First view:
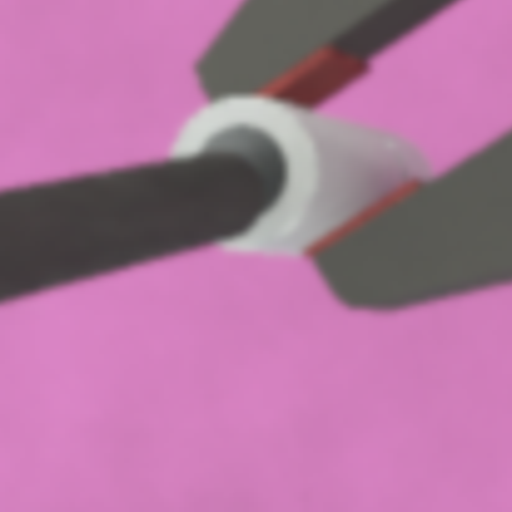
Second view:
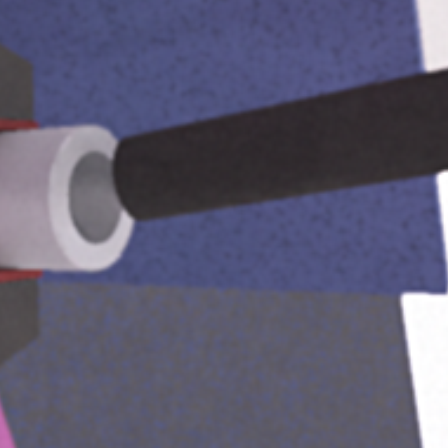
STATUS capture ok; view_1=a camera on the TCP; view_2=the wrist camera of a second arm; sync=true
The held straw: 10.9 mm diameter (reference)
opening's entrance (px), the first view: (239, 173)
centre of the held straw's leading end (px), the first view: (219, 195)
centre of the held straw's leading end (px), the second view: (135, 178)
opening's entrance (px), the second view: (96, 197)
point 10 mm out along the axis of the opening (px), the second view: (164, 195)
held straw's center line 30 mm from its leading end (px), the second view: (373, 133)
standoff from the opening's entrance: 0.46 cm
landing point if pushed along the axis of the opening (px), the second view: (105, 179)
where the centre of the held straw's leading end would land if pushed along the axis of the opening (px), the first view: (235, 198)

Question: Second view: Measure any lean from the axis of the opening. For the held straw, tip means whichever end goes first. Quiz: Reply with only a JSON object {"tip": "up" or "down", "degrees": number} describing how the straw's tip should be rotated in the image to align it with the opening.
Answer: {"tip": "up", "degrees": 7}

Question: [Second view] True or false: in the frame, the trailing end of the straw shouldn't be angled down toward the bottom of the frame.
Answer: False

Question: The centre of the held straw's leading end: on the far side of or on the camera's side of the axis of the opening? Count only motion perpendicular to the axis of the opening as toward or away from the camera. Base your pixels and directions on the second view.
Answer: far side

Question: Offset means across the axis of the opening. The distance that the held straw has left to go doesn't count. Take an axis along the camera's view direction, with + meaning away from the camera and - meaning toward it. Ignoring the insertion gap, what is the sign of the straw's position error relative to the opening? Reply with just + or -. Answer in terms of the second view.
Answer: +

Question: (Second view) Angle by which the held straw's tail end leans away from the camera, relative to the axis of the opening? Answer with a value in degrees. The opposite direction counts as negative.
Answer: 5

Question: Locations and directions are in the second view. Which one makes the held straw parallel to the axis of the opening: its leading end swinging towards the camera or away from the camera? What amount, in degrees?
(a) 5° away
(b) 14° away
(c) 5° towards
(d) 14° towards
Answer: a
